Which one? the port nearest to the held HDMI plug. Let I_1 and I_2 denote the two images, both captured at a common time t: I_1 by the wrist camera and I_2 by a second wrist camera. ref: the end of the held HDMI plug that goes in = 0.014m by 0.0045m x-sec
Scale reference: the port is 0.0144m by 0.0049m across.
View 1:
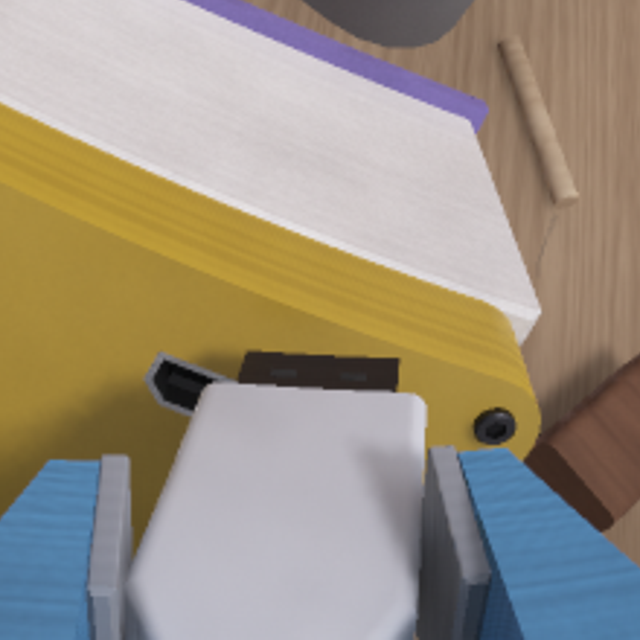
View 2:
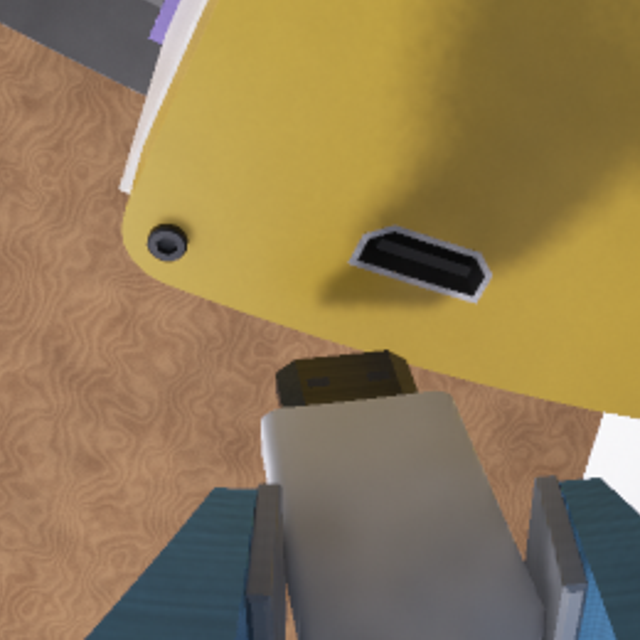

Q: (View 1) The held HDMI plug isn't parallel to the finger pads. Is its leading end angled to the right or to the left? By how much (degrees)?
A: Right, 10°

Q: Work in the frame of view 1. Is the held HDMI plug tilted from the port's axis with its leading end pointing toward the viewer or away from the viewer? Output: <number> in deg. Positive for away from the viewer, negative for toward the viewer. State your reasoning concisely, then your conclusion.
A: Leading end at (322, 374)
30 mm back along its center line: (282, 562)
If it were straight, that would be at (327, 587)
The difference has a component of 21.8 px toward the viewer
At about 9.3 px/mm, that's 21.8 / 9.3 = 2.3 mm
Its rear end leans asin(2.3 / 30) = 4° that way, so its leading end points away from the viewer
So: 4

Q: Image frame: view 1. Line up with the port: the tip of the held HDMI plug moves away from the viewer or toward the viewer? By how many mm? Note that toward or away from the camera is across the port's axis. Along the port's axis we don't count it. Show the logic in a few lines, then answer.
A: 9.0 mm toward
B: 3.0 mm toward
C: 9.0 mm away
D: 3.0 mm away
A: View 1: leading end at (322, 374), port at (219, 401)
View 2: leading end at (340, 368), port at (425, 262)
Let g be the gap along the axis, d the offset away from view 1's camera, and s the offset to the right in view 1
s ≈ 9.7 mm
In view 1 it looks -3.4 mm out along the axis: 0.58 g + 0.81 d - 0.05 s = -3.4
In view 2 it looks 9.1 mm out along the axis: 0.54 g - 0.81 d - 0.23 s = 9.1
Solving: g = 7.5 mm, d = -9.0 mm
So: C

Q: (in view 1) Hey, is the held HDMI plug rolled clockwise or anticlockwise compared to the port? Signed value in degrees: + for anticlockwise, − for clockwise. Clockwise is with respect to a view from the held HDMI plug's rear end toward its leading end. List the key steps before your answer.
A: Across its leading end, its midline runs from (246, 369) to (398, 377)
Matched to the port, that would run from (254, 343) to (389, 402)
So it's rolled about 24° anticlockwise
So: 24

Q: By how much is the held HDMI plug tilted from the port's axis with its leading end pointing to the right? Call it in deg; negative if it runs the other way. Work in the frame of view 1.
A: 6

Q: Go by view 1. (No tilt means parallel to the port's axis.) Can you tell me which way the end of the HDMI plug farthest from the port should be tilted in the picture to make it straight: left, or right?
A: Right

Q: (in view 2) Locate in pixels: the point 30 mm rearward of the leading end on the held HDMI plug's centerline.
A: (404, 582)

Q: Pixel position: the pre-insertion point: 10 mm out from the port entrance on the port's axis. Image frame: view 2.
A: (439, 310)

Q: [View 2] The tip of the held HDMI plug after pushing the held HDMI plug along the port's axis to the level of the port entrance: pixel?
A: (336, 329)

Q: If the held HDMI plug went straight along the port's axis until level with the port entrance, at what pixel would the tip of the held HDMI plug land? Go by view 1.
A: (320, 333)

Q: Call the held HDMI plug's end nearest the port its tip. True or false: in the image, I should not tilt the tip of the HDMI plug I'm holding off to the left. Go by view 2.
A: True

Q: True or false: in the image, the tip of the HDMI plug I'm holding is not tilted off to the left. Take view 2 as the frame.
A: False
